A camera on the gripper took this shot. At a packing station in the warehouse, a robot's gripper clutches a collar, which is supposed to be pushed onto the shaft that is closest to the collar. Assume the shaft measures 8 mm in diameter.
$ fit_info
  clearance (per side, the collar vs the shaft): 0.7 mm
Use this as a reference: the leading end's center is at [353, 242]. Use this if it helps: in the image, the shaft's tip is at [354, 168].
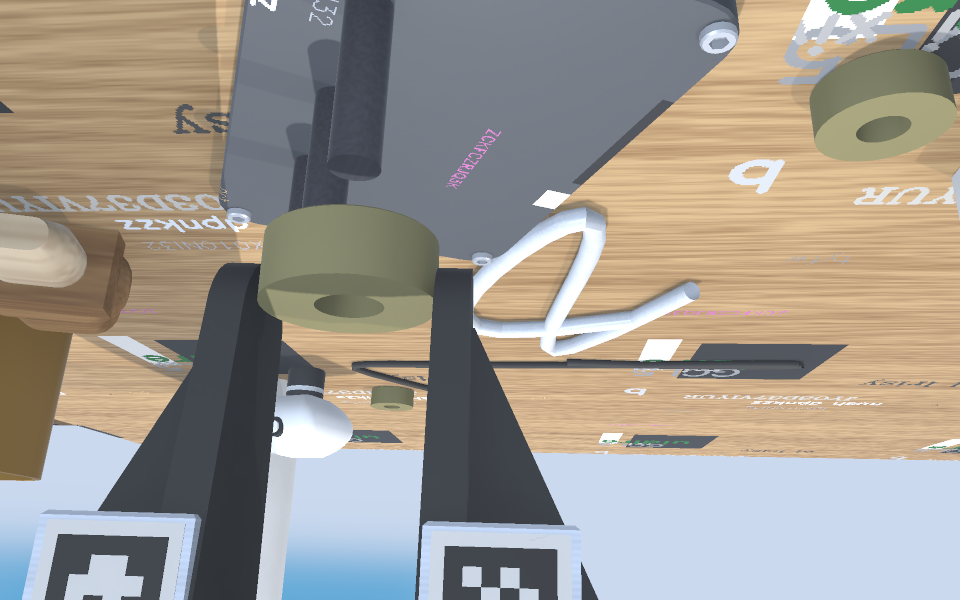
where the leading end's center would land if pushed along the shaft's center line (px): [361, 158]
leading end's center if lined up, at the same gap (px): [346, 250]
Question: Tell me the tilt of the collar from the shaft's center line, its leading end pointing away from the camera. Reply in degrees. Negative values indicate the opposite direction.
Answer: 1
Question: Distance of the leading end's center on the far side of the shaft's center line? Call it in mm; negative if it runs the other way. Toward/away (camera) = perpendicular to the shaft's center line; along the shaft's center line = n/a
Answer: -3.0
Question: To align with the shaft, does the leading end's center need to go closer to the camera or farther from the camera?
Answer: farther
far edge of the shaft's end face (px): [353, 180]
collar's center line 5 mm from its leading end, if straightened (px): [350, 276]
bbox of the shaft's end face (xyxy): [326, 154, 381, 181]
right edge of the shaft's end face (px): [381, 171]
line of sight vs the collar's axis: 66 degrees
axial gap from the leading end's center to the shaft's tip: 13.2 mm
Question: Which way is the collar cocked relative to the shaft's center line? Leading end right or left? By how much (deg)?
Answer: left, 2 degrees
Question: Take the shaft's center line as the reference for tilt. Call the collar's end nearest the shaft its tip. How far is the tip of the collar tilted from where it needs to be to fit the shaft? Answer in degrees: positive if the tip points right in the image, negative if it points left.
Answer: -2°
